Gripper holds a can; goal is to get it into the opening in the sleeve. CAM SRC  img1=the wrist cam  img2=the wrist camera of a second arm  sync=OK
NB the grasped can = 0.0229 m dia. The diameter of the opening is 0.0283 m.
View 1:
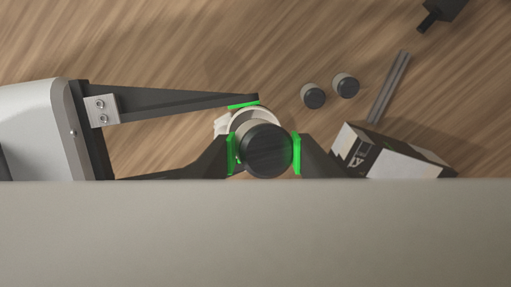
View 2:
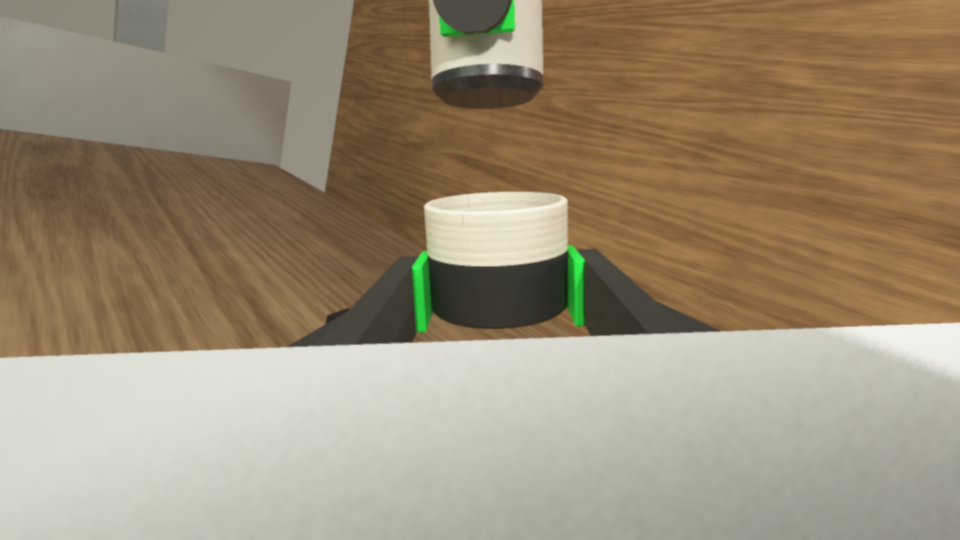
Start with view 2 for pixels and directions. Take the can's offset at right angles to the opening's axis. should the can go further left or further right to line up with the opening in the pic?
further right

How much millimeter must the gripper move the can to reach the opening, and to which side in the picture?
0.7 mm to the right

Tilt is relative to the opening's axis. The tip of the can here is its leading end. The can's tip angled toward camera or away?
toward

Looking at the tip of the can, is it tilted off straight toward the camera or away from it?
Toward

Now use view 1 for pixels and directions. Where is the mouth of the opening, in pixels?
[254, 135]

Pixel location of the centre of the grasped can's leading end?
[255, 141]

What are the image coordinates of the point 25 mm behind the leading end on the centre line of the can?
[268, 152]

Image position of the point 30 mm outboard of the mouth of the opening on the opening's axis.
[255, 146]

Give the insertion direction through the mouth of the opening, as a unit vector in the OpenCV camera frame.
[-0.02, -0.20, 0.98]

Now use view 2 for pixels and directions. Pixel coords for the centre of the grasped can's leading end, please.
[487, 99]

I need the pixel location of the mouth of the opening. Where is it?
[495, 200]

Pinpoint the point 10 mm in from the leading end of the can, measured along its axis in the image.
[486, 50]

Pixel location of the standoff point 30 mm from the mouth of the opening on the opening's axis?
[489, 53]

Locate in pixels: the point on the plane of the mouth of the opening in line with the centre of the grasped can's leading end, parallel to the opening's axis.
[492, 200]

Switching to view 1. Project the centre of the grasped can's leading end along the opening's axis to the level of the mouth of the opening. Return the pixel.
[254, 133]
